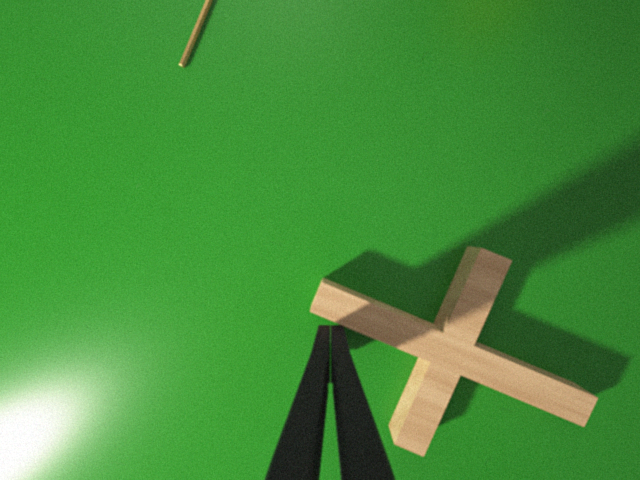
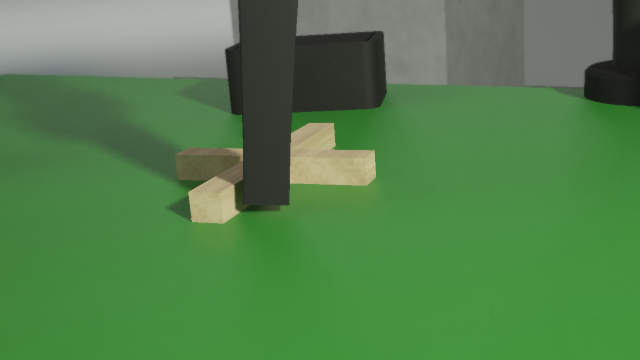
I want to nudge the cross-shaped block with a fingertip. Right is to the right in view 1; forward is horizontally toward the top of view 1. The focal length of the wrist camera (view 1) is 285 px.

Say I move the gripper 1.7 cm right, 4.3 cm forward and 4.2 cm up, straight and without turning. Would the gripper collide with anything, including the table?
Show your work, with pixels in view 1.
Path of the gripper's tip: (330, 343) to (377, 275)
Height above the table: 0.6 cm to 4.7 cm
After 0.3 cm, a finger hits the cross-shaped block at (344, 322).
Answer: Yes.

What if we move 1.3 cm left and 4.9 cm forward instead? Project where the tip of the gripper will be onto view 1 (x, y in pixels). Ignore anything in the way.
(306, 250)

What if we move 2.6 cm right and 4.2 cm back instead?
(379, 422)
